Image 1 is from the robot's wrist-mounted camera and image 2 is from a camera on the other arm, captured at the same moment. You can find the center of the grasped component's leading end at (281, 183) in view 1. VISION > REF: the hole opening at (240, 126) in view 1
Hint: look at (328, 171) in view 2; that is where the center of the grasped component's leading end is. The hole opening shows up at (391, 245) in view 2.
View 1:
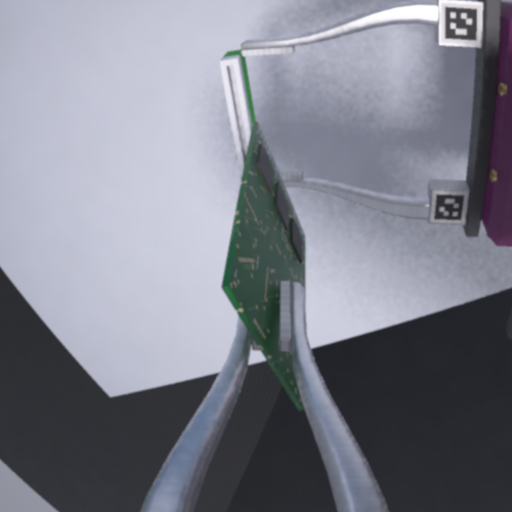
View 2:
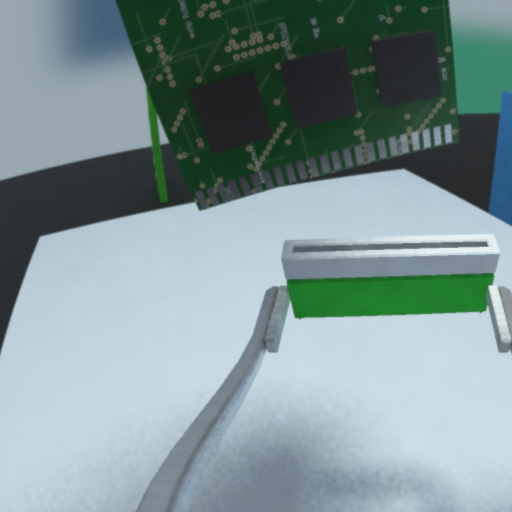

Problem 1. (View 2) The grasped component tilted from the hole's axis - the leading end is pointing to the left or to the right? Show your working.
Leading end at (328, 171)
20 mm back along its center line: (302, 63)
If it were straight, that would be at (319, 62)
The difference has a component of 18.0 px to the left
At about 6.62 px/mm, that's 18.0 / 6.62 = 2.7 mm
Its rear end leans asin(2.7 / 20) = 8° that way, so its leading end points to the right
Answer: right

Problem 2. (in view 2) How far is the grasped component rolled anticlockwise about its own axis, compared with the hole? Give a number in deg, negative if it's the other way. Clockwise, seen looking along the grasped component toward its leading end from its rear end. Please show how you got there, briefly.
Across its leading end, its midline runs from (202, 208) to (455, 140)
Matched to the hole, that would run from (206, 193) to (463, 153)
So it's rolled about 12° anticlockwise
Answer: +12

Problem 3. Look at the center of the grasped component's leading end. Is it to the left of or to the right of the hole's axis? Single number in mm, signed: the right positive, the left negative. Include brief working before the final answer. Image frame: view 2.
Leading end at (328, 171), hole at (391, 245)
Gap along the axis ≈ 31.3 mm
Pushed straight in, it lands at (341, 293)
Its miss has a component of 52.0 px to the left
Scale that way ≈ 4.37 px/mm
Offset = 52.0 / 4.37 = 11.9 mm
Answer: -11.9

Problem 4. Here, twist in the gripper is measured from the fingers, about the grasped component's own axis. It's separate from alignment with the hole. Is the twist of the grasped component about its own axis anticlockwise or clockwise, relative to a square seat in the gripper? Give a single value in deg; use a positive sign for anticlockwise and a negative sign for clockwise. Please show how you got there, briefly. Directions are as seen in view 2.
Across its leading end, its midline runs from (202, 208) to (455, 140)
Square in the fingers, that would run from (212, 182) to (465, 163)
So it's rolled about 21° anticlockwise
Answer: +21

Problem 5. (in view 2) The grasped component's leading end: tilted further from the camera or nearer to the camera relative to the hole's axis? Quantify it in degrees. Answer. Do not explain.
nearer, 2°

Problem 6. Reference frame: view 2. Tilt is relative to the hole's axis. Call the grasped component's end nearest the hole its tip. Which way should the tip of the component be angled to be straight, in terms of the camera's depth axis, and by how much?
Away from the camera, 2°

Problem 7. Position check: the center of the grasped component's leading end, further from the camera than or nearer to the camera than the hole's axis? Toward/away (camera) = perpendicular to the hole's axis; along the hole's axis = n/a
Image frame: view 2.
nearer

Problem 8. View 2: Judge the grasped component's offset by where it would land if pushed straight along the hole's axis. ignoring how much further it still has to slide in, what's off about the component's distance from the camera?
it's too close
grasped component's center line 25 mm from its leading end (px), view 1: (278, 230)
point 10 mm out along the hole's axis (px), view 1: (237, 134)
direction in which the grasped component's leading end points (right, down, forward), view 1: [0.06, -0.68, 0.73]
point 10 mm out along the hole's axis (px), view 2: (391, 212)
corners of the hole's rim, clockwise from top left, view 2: (292, 245), (487, 239), (488, 245), (291, 251)
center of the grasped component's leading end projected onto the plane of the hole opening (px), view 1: (283, 149)

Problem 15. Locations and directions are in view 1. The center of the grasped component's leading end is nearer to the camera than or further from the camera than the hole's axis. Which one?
further

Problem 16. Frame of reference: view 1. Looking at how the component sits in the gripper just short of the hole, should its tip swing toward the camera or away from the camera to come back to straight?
Its tip should swing 8° away from the camera.

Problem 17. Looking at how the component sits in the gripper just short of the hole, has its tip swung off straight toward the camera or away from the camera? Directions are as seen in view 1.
Its tip has swung 8° toward the camera.
